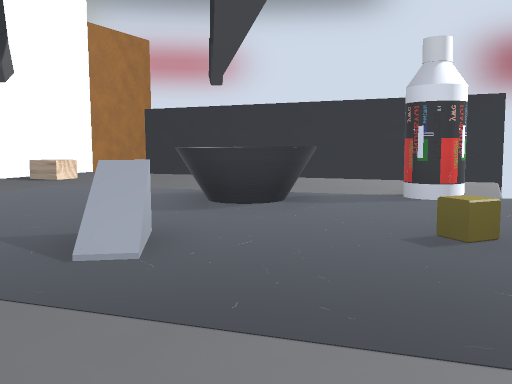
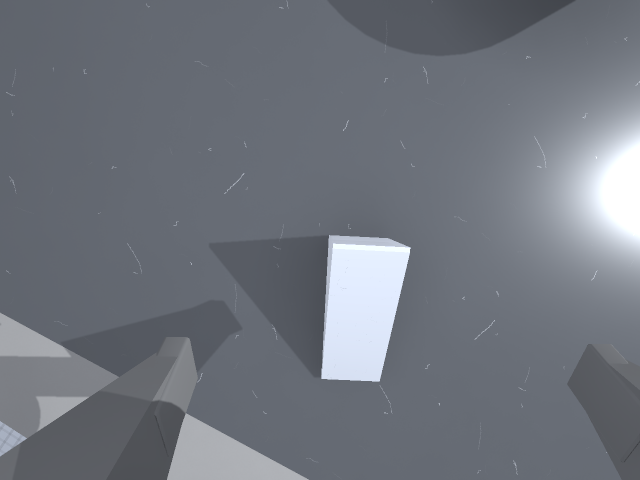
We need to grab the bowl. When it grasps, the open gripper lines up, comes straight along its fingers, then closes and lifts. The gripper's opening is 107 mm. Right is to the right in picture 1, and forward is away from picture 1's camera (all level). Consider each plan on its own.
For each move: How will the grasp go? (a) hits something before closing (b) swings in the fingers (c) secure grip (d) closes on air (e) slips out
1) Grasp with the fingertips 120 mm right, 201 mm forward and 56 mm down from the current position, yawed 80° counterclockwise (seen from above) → e
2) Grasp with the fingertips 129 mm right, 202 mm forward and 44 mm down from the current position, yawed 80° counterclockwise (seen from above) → e
